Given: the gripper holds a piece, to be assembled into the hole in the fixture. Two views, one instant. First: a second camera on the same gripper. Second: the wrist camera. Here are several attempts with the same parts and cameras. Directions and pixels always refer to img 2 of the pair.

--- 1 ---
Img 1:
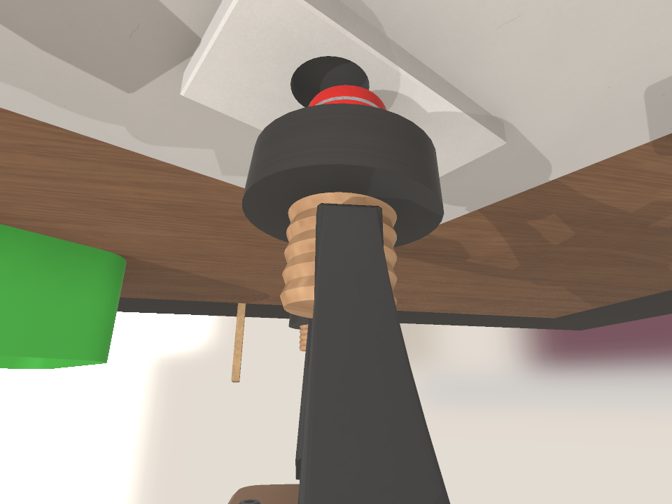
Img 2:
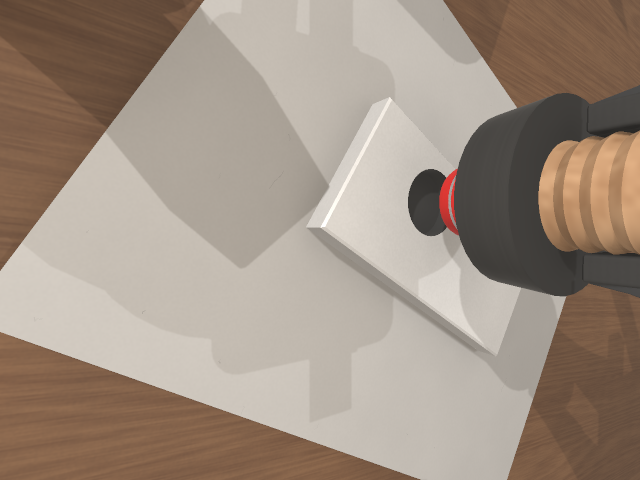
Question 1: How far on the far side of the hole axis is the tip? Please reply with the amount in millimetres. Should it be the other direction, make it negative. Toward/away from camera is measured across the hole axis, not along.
4.8
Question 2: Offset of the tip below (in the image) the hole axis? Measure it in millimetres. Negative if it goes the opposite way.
0.4
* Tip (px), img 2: (462, 202)

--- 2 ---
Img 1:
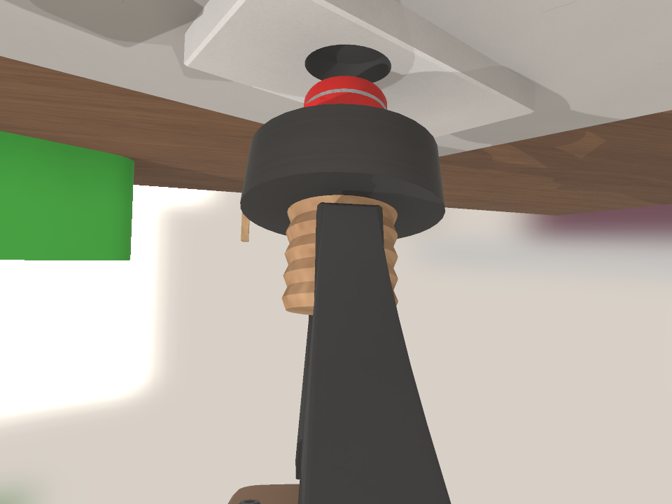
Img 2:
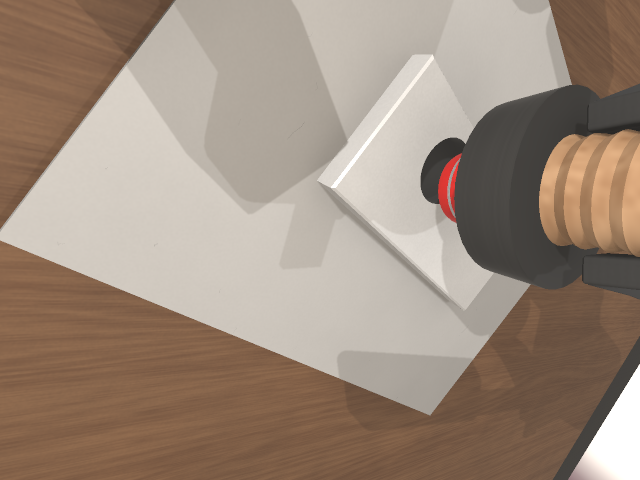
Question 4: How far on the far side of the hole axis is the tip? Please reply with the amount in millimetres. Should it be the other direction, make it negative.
0.6
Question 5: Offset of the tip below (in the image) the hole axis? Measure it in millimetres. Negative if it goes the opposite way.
3.5
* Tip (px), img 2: (461, 188)

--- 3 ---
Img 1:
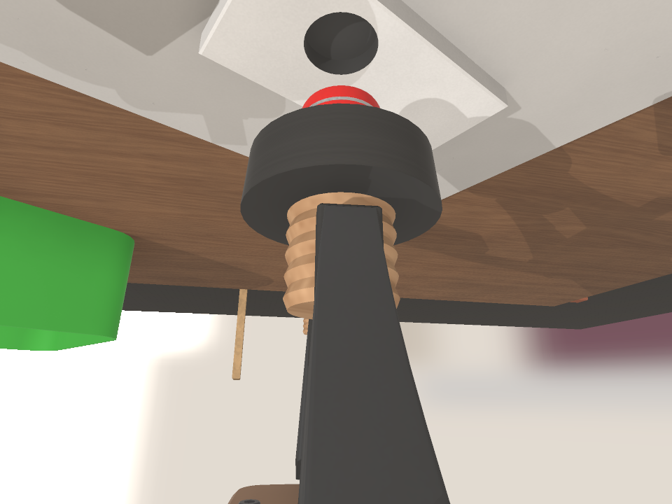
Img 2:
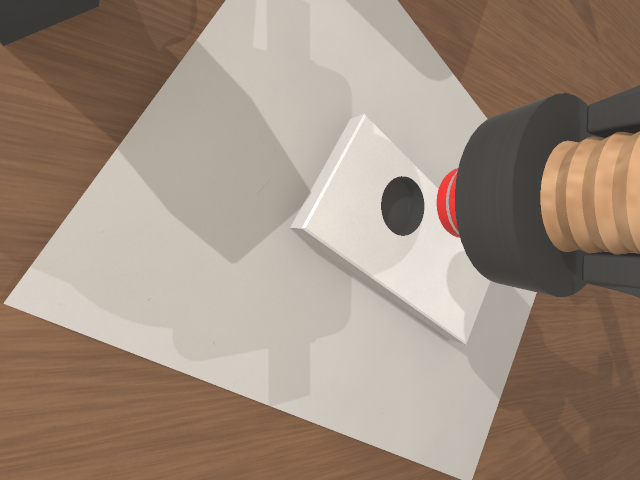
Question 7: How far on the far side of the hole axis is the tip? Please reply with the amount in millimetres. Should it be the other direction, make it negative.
0.0
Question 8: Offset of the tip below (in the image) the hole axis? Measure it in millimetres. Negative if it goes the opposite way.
0.0
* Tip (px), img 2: (459, 203)

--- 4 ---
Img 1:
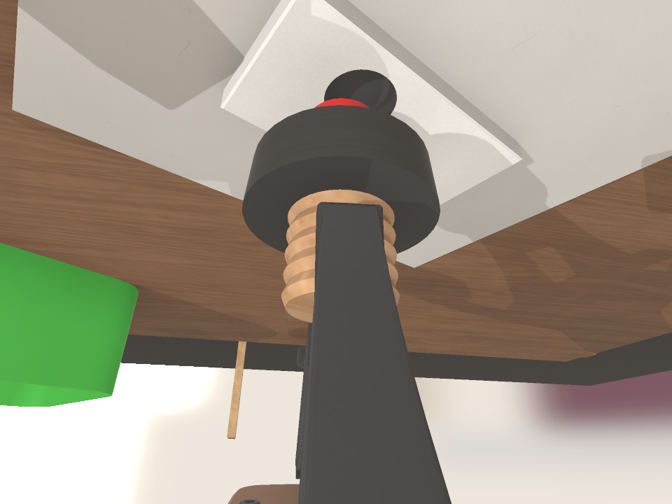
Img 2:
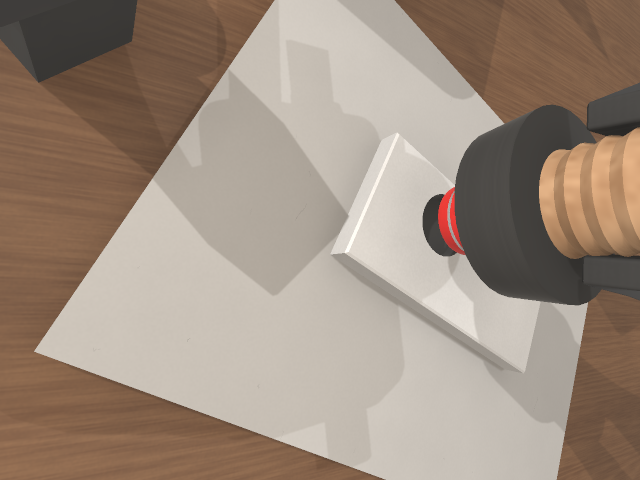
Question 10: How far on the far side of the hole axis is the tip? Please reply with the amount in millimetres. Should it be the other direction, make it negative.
-5.6
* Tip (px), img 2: (461, 220)

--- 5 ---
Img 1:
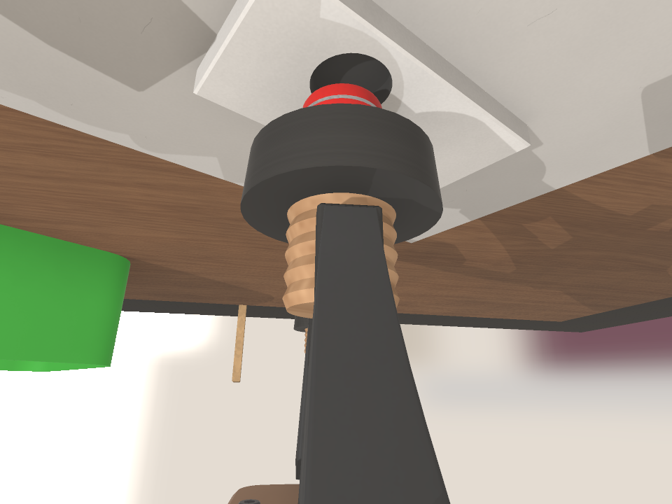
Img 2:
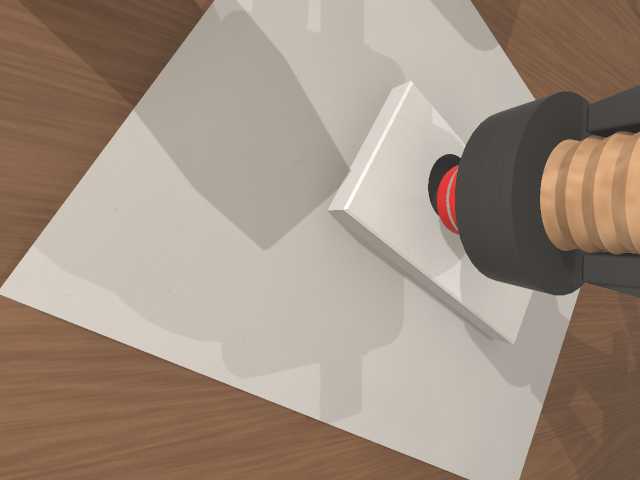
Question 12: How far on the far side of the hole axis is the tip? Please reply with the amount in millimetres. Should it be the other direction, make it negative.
-2.2
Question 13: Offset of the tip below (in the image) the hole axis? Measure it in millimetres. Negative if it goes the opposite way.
4.1
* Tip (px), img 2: (459, 200)

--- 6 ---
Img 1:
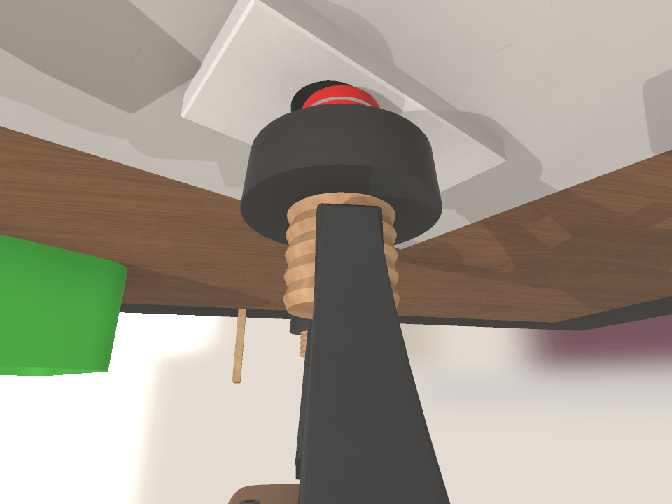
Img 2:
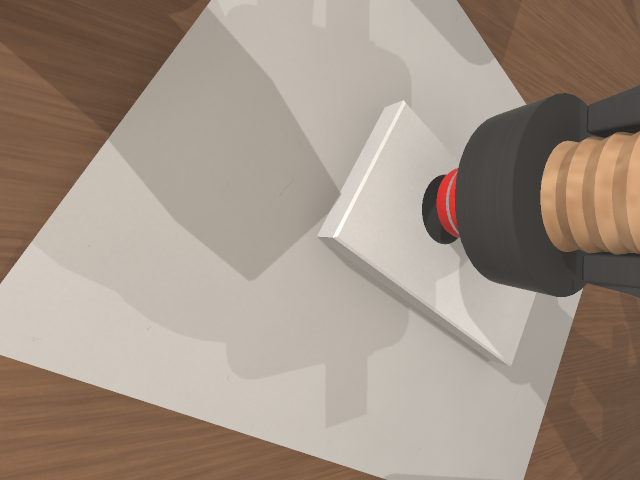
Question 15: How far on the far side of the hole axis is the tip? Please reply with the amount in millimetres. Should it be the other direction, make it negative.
3.0
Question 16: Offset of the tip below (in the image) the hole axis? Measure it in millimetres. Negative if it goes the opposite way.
-1.9
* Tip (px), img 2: (459, 203)
